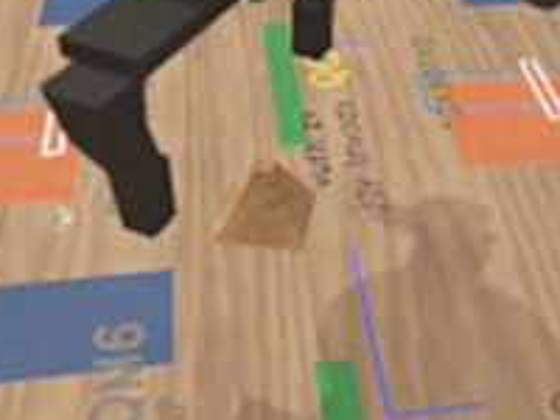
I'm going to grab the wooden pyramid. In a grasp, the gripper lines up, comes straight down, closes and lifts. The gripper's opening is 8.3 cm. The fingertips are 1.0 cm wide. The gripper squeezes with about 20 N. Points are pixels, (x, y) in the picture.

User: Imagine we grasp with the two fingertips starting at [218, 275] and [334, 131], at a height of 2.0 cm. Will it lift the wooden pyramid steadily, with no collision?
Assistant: No.
